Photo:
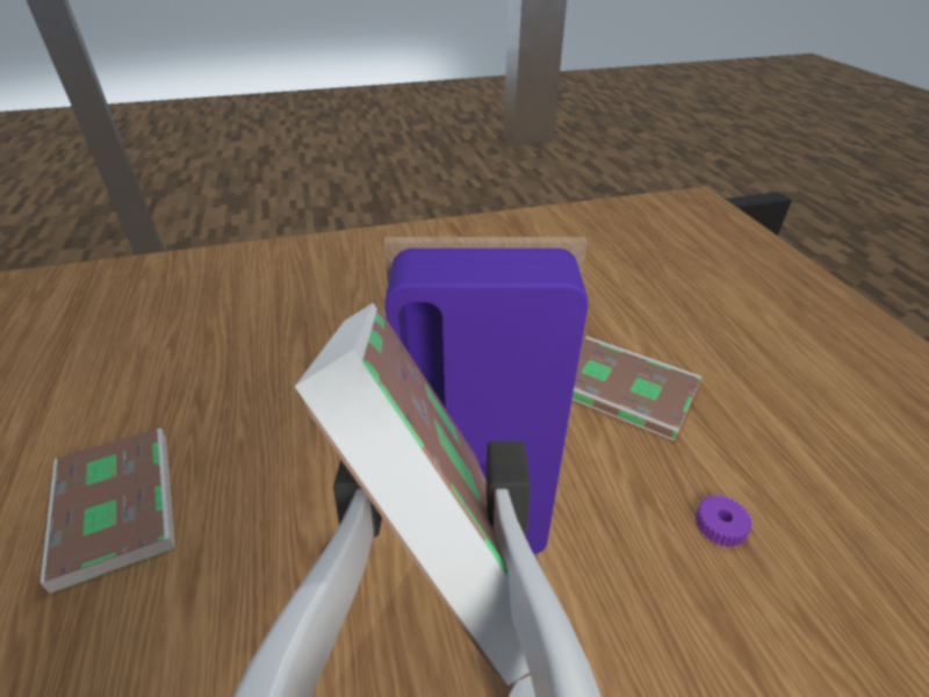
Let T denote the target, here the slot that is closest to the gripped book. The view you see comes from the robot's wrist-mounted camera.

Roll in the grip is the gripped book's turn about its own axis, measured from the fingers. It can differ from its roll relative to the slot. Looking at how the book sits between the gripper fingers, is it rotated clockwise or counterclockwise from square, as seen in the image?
Counterclockwise
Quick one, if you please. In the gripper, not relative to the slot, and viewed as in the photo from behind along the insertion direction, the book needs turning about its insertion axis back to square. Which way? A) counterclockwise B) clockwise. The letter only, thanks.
B
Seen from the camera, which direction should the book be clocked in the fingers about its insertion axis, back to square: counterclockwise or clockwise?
clockwise
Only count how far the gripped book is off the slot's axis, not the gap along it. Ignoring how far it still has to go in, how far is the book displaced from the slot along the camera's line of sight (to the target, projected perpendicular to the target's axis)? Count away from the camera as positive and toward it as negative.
-8.7 mm
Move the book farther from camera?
Yes
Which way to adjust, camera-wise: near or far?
Far.
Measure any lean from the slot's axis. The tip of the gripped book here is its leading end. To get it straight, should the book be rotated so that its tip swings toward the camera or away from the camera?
Toward the camera
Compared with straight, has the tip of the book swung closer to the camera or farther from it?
farther
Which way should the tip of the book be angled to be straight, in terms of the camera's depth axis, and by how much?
Toward the camera, 31°
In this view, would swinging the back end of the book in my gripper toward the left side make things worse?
No
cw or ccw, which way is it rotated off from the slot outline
ccw
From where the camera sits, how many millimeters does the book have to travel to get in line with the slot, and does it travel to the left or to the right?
3.8 mm, to the right
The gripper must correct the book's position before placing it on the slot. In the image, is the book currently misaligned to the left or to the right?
To the left
